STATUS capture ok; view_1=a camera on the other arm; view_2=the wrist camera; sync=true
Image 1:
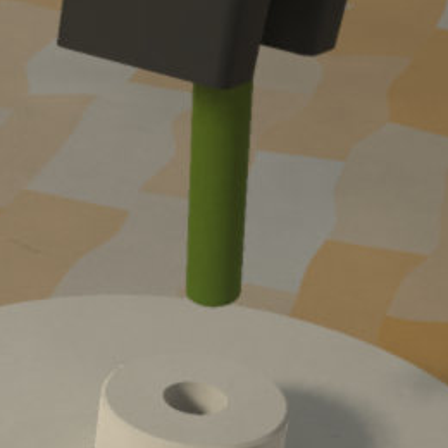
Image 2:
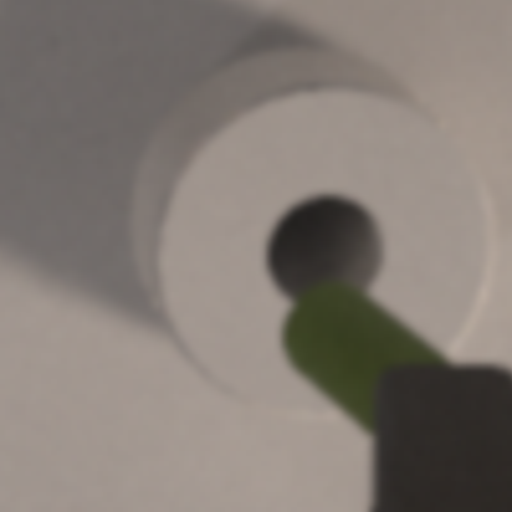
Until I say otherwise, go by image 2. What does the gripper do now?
Swing the grasped rod's back end 11° left, pivoting on its tip. Shift the grasped rod 2.1 mm right and 0.6 mm up in the image. Then slide it straight in.
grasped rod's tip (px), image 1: x=213, y=290
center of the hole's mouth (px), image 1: x=195, y=398
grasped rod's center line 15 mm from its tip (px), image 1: x=219, y=166
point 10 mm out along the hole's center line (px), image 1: x=207, y=314
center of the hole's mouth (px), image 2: x=325, y=253
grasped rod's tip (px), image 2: x=330, y=331
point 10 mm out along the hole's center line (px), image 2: x=362, y=308
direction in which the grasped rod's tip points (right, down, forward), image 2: [-0.33, -0.18, 0.93]
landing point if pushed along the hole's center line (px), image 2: x=288, y=265
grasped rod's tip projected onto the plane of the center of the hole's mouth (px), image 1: x=198, y=388
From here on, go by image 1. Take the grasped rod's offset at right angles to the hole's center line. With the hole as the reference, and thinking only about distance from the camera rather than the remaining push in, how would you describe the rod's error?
Further from the camera than the target
